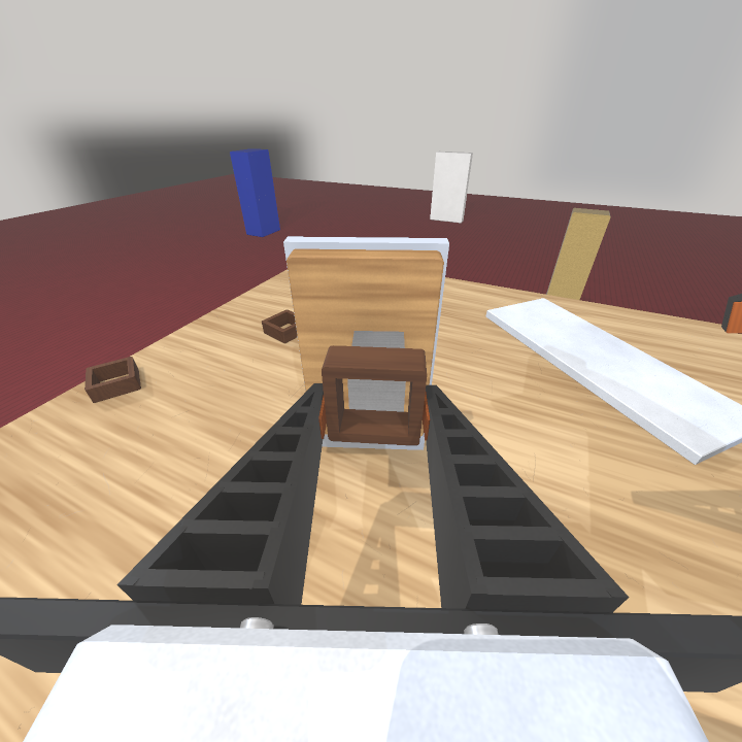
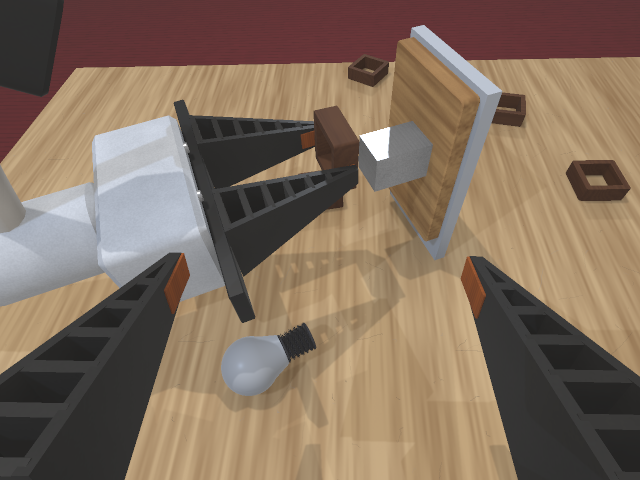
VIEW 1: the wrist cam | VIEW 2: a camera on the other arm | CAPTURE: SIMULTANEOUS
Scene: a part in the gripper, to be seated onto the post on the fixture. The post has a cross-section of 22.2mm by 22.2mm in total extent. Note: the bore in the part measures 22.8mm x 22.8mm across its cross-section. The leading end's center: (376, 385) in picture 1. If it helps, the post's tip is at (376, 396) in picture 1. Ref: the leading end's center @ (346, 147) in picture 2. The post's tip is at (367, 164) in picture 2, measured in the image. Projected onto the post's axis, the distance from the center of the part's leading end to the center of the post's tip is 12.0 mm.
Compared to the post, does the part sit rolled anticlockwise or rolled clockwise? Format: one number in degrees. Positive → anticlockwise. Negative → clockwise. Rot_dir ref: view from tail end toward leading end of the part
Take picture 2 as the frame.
0

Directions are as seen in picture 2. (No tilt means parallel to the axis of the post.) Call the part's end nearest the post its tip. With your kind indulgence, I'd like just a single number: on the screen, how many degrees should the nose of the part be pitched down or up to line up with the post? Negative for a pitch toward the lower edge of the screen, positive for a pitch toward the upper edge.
+2°

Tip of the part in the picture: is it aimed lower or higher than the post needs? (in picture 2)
lower

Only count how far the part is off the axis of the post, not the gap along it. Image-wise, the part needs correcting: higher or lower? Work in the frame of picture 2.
Lower

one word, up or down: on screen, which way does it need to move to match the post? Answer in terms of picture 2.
down

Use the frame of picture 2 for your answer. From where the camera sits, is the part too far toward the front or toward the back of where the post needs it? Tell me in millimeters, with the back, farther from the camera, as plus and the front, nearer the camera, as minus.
-11 mm

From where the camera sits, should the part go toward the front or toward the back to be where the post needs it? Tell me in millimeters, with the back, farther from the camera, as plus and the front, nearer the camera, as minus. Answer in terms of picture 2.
+11 mm
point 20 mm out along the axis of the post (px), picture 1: (374, 434)
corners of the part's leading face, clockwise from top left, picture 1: (328, 344), (425, 348), (418, 420), (334, 416)
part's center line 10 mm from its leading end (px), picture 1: (374, 404)
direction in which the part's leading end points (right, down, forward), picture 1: [0.08, -0.58, 0.81]
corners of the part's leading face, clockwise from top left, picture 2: (336, 104), (359, 141), (356, 189), (336, 152)
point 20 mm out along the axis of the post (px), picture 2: (332, 174)
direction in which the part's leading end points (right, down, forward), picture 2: [0.95, -0.26, 0.17]
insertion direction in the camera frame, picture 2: [0.94, -0.30, 0.17]
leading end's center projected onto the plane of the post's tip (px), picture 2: (368, 141)
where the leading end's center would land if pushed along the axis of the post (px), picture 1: (377, 364)

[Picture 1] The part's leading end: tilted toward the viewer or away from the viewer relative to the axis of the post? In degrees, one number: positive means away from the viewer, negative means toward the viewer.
+1
